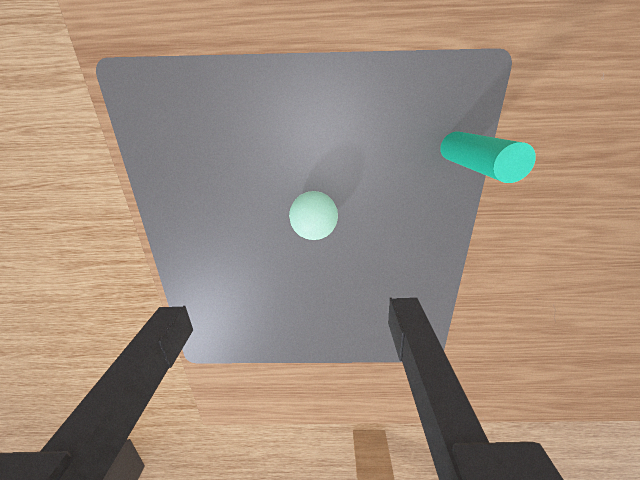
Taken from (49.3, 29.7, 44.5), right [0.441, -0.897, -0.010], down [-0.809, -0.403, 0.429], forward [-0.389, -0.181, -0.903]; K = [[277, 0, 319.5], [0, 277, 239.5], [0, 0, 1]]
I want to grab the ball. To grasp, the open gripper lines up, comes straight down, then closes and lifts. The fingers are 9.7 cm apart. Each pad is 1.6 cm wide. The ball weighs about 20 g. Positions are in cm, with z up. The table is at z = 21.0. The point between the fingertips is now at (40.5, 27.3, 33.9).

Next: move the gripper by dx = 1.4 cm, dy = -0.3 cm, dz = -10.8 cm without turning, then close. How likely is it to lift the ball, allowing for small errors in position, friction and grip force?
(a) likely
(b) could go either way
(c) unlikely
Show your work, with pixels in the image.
Open fingertips: (255, 217) and (373, 211)
Their height above the table: 2.1 cm
Way in: clear.
The fingers overlap it by 1.9 cm from their tips.
Width at the pads: 3.9 cm
Once gripped, the pads press on it about 5° from head-on.
Weight: about 20 g
Center of mass: (313, 215), 0.1 cm horizontally from the middle of where it's gripped
The pads can hold that.
Answer: a

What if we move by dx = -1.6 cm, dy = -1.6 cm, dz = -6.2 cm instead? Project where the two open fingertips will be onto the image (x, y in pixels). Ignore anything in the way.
(242, 283) and (376, 277)

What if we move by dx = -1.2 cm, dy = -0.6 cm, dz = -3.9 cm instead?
(221, 292) and (374, 286)

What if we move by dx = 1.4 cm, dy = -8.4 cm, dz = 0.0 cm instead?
(352, 355) and (541, 349)

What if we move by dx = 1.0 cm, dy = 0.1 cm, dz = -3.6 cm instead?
(219, 263) and (383, 256)
